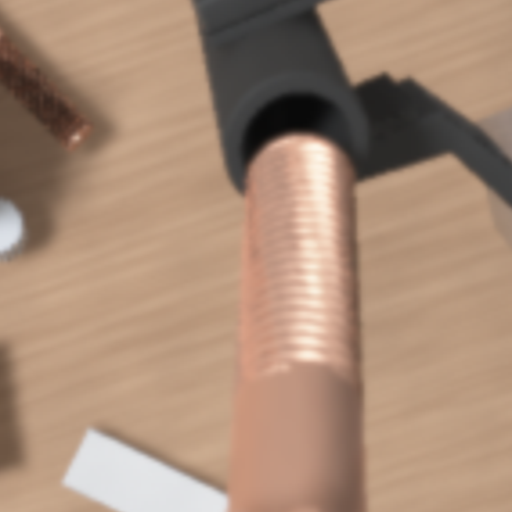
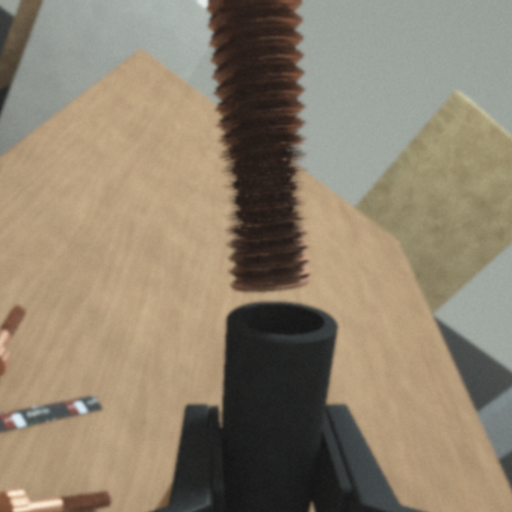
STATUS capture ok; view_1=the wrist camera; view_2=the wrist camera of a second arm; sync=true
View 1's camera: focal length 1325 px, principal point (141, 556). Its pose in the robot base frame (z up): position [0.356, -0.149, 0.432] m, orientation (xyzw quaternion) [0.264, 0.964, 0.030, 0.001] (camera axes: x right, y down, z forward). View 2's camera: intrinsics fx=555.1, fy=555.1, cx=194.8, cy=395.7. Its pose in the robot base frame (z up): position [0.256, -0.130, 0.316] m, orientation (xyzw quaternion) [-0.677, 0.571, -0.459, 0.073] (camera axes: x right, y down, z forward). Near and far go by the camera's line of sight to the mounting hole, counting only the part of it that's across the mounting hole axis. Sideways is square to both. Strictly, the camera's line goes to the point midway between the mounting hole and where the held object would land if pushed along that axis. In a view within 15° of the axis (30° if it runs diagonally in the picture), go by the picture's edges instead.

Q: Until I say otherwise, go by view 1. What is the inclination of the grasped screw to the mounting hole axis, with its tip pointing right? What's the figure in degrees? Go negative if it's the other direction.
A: 9
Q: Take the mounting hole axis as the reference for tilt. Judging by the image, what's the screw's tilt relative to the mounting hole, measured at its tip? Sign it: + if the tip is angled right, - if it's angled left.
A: 9°
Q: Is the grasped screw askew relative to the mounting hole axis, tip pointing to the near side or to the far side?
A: Near side
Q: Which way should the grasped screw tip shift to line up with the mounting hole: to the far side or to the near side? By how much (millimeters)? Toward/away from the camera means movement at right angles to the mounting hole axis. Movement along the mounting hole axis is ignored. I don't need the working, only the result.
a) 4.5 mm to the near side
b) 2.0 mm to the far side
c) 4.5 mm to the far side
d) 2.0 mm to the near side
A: d
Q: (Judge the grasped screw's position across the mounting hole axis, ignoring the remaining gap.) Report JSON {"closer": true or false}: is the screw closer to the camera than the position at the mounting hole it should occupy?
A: {"closer": false}
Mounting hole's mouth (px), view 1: (296, 147)
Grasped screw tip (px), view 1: (300, 182)
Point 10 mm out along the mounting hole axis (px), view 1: (307, 181)
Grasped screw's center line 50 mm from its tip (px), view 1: (296, 503)
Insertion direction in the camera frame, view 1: [-0.02, -0.61, 0.79]
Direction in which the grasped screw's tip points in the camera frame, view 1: [0.09, -0.73, 0.68]
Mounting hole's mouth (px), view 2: (281, 318)
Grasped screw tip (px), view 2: (270, 285)
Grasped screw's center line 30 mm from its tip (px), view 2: (256, 47)
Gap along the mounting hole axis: 4.8 mm
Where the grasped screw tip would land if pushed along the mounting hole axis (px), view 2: (267, 316)
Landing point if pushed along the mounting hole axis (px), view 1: (295, 166)
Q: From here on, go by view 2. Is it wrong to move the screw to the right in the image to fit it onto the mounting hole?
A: No
